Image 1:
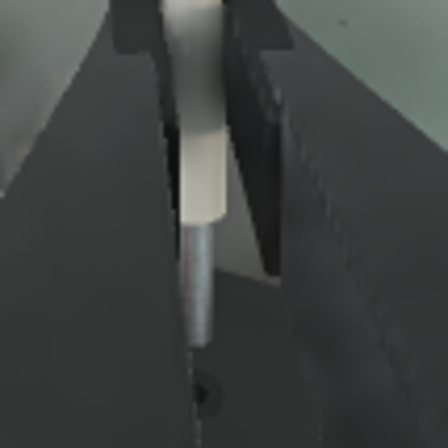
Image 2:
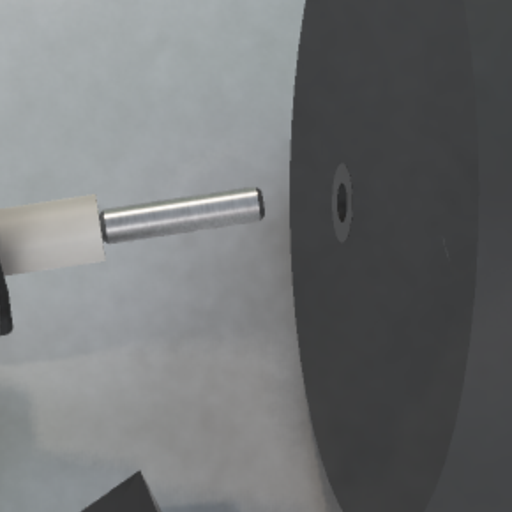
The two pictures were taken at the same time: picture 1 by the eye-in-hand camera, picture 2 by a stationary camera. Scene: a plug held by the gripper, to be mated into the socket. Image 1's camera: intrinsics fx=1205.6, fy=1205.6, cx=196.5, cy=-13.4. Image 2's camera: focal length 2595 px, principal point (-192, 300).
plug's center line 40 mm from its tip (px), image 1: (193, 38)
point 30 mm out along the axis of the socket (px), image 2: (72, 204)
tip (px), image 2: (263, 202)
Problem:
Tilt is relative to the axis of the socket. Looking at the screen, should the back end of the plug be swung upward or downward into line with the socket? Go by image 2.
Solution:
upward
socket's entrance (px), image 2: (342, 202)
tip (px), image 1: (195, 341)
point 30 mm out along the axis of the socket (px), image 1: (209, 205)
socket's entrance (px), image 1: (190, 393)
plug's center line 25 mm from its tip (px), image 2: (38, 236)
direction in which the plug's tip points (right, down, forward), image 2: [0.98, -0.15, -0.13]
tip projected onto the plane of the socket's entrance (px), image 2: (342, 202)
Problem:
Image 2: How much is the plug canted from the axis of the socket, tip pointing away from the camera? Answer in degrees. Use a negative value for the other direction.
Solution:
-10
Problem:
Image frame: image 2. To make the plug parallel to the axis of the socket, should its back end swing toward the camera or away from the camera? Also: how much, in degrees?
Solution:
toward, 10°
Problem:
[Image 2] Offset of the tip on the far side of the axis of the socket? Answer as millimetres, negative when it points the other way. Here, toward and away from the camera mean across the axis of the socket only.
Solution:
-0.1
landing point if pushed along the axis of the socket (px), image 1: (190, 394)
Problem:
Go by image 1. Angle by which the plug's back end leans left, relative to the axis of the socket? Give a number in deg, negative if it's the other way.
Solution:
+5
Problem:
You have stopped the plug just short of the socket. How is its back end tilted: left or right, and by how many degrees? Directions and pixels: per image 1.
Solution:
Left, 5°
